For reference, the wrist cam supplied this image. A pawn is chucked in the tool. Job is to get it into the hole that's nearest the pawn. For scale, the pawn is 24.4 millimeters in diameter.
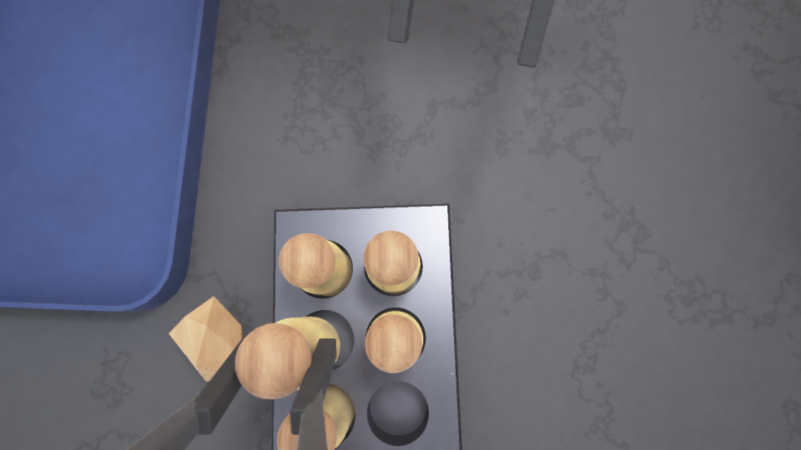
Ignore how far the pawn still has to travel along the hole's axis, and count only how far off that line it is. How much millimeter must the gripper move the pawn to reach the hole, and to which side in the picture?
2 mm to the right

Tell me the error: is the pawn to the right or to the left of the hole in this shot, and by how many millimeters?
To the left, 2 millimeters

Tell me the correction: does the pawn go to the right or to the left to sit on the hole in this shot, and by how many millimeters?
To the right, 2 millimeters

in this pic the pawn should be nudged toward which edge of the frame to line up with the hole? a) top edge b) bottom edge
a

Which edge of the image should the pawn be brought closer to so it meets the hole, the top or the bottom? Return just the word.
top

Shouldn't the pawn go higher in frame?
Yes
